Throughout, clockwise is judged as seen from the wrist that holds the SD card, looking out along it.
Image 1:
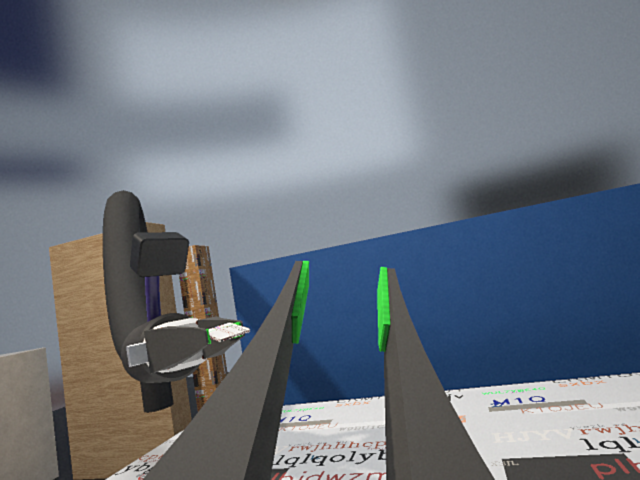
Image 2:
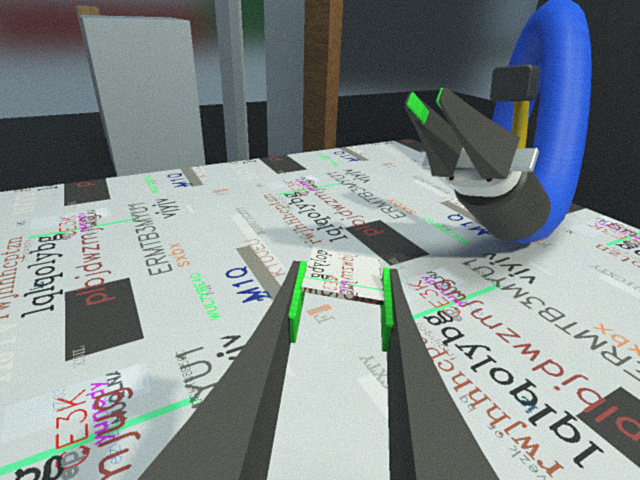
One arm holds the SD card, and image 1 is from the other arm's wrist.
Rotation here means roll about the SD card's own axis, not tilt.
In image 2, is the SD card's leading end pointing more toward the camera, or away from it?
Away

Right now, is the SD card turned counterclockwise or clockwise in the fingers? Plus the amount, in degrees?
5° clockwise
